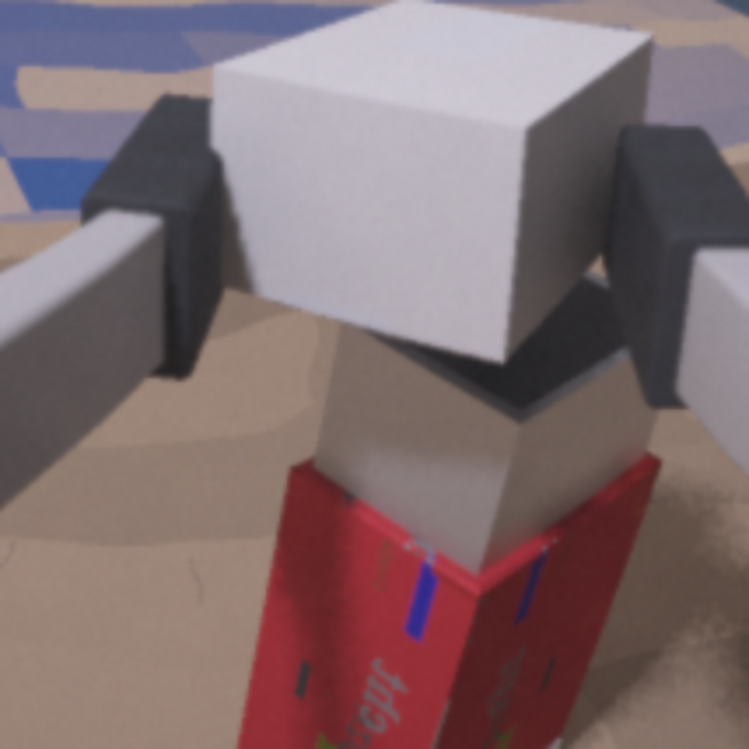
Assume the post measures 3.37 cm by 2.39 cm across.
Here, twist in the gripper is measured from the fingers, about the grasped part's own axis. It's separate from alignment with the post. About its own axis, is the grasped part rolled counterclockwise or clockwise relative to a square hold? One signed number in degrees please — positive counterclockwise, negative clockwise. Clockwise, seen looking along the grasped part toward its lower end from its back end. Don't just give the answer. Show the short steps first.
Across its lower end, its midline runs from [311, 222] to [578, 283]
Square in the fingers, that would run from [293, 243] to [585, 260]
So it's rolled about 24° clockwise
=> -24
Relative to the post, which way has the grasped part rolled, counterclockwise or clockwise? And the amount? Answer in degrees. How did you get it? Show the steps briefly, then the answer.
Across its lower end, its midline runs from [311, 222] to [578, 283]
Matched to the post, that would run from [332, 213] to [560, 296]
So it's rolled about 15° counterclockwise
=> 15 degrees counterclockwise
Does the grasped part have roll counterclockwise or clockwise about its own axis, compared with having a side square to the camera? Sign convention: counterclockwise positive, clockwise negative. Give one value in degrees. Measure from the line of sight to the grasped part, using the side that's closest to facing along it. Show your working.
Across its lower end, its midline runs from [311, 222] to [578, 283]
Square to the camera, that would run from [294, 241] to [585, 261]
So it's rolled about 23° clockwise
=> -23
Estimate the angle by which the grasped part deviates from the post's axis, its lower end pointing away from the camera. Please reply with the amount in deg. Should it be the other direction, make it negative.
-4
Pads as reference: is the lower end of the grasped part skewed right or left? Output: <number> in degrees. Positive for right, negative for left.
0
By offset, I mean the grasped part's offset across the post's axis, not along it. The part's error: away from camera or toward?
Toward the camera.
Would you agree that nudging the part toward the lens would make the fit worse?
Yes
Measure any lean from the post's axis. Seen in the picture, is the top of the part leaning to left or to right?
left
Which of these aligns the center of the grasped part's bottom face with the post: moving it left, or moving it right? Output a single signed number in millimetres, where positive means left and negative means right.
-10.2
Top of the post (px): [524, 320]
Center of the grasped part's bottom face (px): [439, 253]
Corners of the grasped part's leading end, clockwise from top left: [207, 283], [394, 173], [634, 220], [503, 365]
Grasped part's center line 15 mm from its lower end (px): [450, 112]
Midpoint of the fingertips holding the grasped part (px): [427, 190]
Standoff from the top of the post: 12.3 mm
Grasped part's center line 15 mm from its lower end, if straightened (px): [468, 119]
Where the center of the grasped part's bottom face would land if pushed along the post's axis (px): [417, 354]
